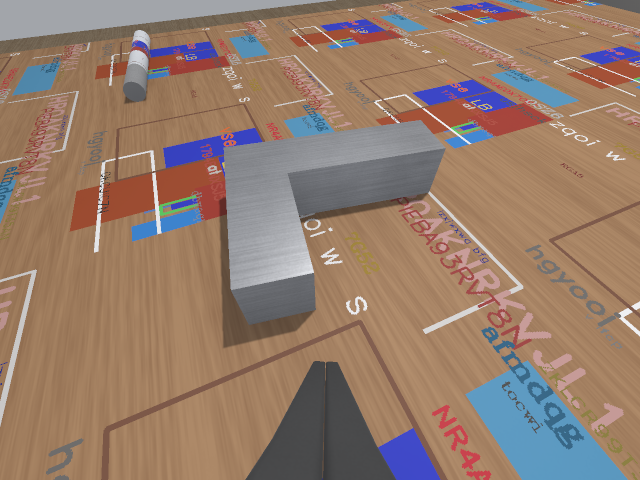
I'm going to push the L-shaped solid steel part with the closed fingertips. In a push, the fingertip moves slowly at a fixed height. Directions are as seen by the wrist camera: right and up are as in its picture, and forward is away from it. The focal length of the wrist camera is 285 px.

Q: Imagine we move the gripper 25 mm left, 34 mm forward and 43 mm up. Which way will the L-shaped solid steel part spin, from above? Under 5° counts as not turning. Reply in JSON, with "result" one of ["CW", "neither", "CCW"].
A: {"result": "CW"}
